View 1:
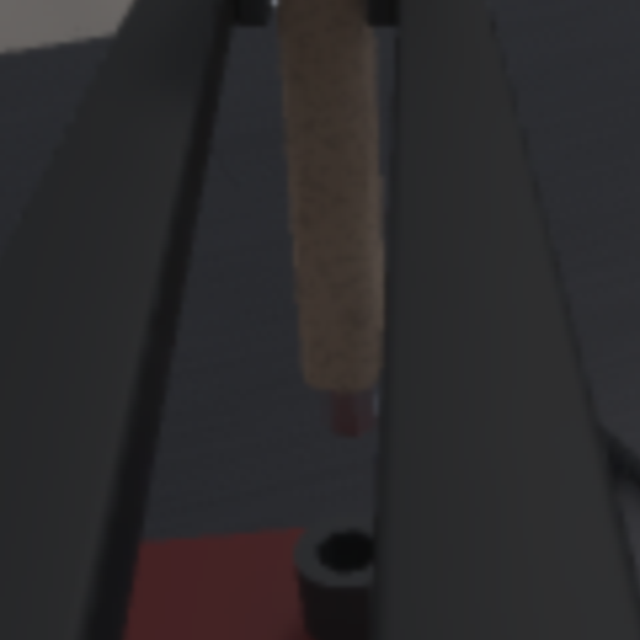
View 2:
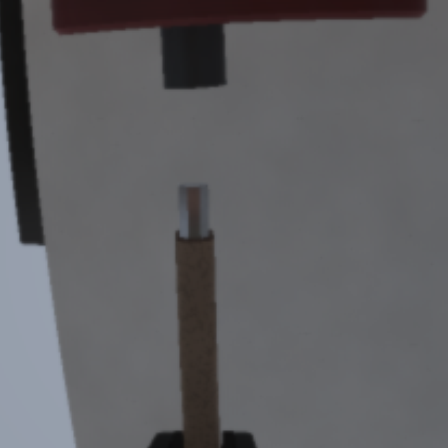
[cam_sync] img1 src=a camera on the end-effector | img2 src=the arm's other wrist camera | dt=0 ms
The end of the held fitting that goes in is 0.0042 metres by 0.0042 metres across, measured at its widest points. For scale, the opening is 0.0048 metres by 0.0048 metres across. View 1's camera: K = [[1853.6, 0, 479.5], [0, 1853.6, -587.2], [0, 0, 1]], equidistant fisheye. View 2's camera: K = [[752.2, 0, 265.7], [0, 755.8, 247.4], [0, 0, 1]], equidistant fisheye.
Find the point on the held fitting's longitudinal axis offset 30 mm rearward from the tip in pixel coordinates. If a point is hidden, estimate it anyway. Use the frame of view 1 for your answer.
[331, 110]
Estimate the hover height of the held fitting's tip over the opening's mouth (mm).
14.0 mm
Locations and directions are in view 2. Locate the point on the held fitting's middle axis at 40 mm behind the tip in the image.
[201, 439]
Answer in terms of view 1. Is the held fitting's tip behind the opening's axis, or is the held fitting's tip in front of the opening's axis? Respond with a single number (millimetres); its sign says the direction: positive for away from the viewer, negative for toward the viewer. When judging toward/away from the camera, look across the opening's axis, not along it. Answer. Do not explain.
0.8
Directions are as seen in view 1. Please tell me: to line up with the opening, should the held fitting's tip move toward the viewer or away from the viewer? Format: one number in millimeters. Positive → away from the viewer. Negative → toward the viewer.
-0.8
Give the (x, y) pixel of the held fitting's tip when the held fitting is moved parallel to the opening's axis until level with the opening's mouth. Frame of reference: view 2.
[187, 85]
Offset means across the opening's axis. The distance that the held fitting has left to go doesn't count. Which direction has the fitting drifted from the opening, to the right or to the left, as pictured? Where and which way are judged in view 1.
It has drifted to the right.
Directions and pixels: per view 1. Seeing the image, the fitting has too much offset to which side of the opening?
The right
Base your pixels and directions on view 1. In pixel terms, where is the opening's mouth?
[347, 550]
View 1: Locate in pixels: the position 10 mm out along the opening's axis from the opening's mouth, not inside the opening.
[337, 463]
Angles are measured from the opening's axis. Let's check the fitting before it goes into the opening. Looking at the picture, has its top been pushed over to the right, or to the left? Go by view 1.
Right
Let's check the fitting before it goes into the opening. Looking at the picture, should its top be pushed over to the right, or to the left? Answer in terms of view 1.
Left
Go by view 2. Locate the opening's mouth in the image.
[195, 85]
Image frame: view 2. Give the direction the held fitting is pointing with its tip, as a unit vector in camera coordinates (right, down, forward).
[-0.01, -0.97, -0.23]
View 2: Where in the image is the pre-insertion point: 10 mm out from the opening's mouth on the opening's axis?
[199, 157]
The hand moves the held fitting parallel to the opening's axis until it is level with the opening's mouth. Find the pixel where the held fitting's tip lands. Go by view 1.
[363, 542]
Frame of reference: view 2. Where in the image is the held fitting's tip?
[193, 184]
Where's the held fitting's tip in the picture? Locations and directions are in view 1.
[349, 418]
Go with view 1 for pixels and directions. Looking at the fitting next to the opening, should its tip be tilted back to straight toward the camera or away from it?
Its tip should be tilted back toward the camera.
